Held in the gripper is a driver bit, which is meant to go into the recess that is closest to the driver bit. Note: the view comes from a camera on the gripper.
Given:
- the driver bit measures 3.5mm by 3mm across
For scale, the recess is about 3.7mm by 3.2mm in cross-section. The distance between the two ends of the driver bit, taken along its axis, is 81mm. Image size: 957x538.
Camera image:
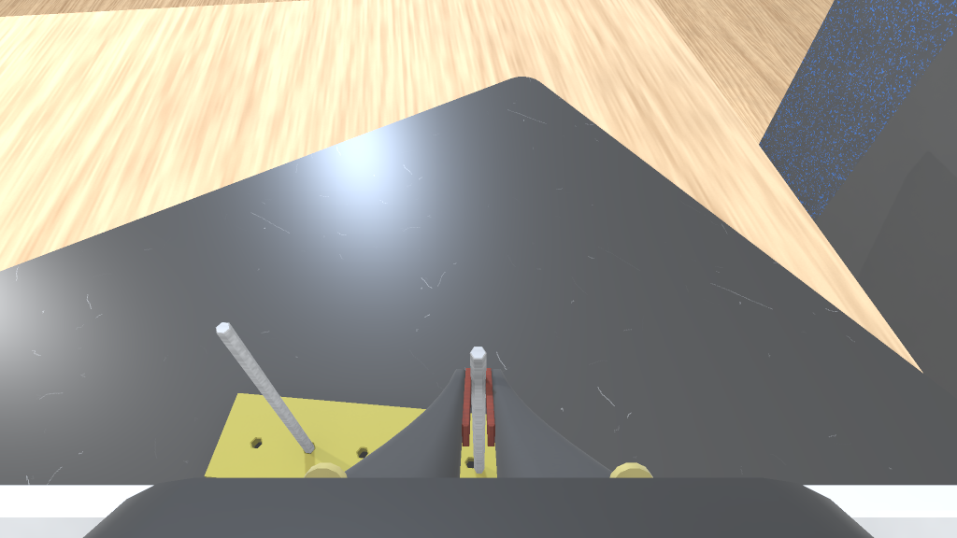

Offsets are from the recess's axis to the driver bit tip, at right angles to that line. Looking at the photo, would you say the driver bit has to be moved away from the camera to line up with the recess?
Yes
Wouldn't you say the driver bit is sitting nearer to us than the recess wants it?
Yes
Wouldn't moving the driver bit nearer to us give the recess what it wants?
No
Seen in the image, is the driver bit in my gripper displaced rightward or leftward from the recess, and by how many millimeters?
Rightward, 3 mm
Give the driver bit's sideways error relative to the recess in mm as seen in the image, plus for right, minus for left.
+3 mm
